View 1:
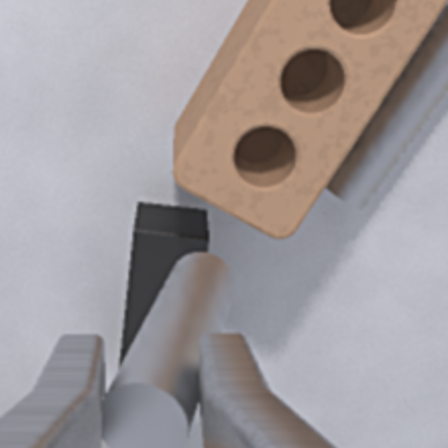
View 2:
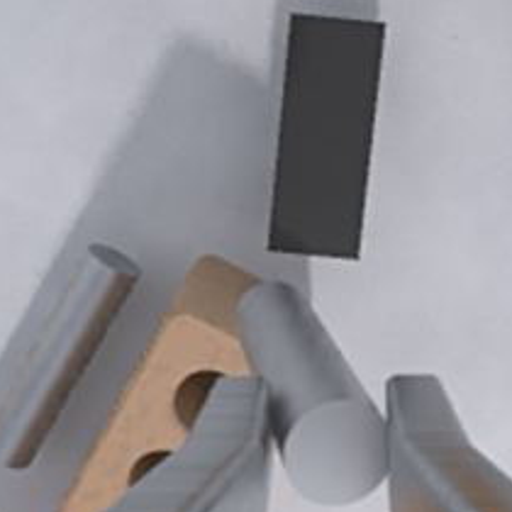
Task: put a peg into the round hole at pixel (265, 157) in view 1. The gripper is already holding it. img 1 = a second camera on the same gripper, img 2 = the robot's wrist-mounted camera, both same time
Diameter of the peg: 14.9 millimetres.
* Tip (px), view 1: [202, 283]
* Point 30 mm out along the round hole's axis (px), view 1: [280, 193]
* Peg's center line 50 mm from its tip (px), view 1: [155, 394]
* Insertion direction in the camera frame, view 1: [0.05, -0.28, 0.96]
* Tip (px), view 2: [273, 319]
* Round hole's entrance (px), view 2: [207, 404]
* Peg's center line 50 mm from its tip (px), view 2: [324, 424]
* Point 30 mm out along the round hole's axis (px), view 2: [190, 467]
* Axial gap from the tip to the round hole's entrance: 18.6 mm
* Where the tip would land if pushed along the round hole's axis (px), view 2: [276, 292]
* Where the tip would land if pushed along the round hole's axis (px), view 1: [200, 254]
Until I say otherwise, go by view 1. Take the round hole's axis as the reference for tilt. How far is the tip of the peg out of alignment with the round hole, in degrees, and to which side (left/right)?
11 degrees, right
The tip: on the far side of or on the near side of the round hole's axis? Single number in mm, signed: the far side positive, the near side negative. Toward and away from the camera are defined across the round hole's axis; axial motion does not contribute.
+20.9
